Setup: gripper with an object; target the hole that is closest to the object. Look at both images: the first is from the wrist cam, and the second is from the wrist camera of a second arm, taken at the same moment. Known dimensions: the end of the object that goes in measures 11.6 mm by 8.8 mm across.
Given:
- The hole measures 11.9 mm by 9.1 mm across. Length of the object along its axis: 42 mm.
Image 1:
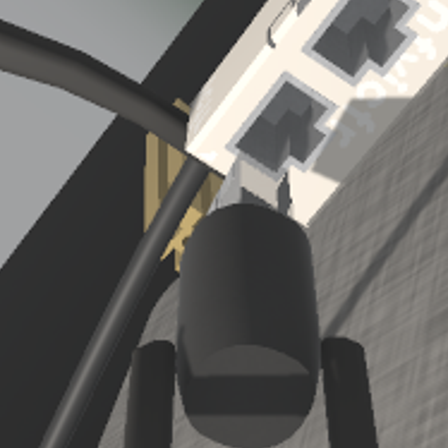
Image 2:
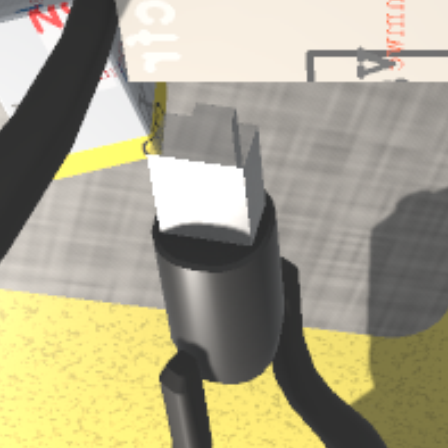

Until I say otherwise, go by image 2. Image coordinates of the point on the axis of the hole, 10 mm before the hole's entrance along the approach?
(243, 98)

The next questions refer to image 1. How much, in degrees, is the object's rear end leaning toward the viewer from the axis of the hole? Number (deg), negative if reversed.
-1

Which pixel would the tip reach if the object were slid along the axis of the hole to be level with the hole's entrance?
(245, 145)

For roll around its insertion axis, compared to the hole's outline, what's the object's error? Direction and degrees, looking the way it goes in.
Counterclockwise 10°

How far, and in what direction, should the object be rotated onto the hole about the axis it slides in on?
10 degrees clockwise

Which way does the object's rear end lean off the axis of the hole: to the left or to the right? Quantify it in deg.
right, 1 deg

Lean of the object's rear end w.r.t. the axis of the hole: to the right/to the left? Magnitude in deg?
right, 1 deg

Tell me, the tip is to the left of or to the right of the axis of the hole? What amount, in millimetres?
left, 4.7 mm

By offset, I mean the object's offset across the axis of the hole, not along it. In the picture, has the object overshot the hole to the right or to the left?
It has overshot to the left.

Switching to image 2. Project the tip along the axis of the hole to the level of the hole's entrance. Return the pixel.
(191, 49)

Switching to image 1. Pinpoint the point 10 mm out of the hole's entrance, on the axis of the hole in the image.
(281, 161)

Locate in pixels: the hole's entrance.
(280, 127)

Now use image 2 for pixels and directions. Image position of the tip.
(202, 138)

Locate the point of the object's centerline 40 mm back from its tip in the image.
(229, 334)

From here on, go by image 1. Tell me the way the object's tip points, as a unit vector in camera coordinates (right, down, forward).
[-0.01, -0.55, 0.83]

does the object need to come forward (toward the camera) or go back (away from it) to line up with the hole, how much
forward, 2.7 mm

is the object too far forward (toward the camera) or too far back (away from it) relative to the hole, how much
too far back, 2.7 mm

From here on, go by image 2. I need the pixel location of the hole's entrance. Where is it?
(237, 35)

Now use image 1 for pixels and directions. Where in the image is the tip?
(244, 195)
